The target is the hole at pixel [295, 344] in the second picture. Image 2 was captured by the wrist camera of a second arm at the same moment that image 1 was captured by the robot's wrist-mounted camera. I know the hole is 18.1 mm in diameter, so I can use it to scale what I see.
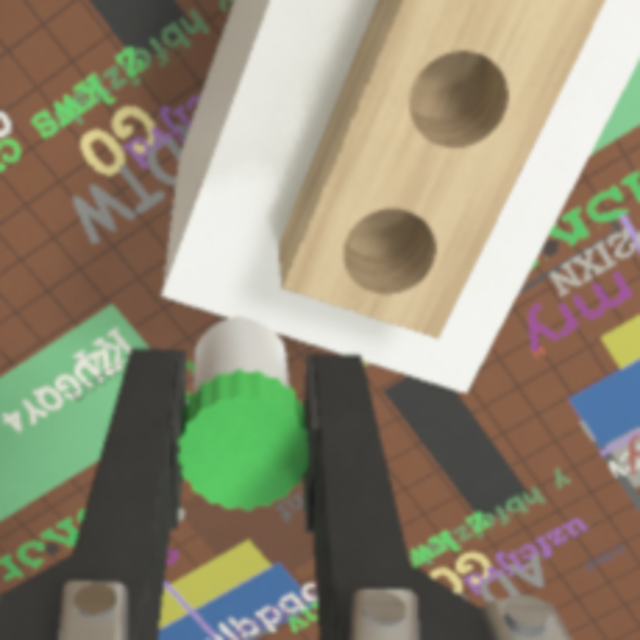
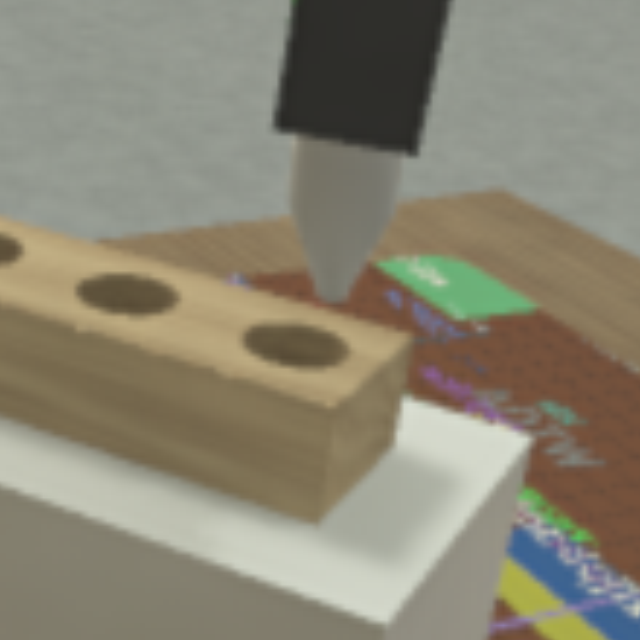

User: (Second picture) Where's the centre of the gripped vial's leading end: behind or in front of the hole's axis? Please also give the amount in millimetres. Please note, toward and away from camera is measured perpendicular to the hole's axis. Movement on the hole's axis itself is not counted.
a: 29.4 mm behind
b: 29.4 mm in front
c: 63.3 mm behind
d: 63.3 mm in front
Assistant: b
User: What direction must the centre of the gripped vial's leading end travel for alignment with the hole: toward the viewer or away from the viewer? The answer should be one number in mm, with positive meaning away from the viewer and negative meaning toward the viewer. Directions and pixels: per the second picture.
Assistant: 29.4
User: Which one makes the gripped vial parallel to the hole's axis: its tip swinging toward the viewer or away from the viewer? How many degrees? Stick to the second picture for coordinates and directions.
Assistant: Away, 0.8 deg
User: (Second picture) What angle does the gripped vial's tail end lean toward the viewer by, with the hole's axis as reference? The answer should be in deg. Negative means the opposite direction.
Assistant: -0.8
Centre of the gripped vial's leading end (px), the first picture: [238, 324]
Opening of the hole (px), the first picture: [389, 252]
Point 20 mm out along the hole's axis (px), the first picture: [404, 298]
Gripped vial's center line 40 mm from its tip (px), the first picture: [243, 443]
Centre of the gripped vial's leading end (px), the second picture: [331, 297]
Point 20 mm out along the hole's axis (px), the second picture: [312, 229]
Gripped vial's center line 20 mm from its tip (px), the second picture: [346, 158]
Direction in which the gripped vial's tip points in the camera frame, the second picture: [-0.06, 0.88, 0.47]
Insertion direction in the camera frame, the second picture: [-0.09, 0.87, 0.48]
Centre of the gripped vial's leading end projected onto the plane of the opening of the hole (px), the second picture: [311, 429]
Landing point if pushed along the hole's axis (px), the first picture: [237, 274]
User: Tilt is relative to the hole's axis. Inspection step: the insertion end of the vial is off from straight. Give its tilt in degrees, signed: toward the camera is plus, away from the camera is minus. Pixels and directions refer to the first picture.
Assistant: -2.0°
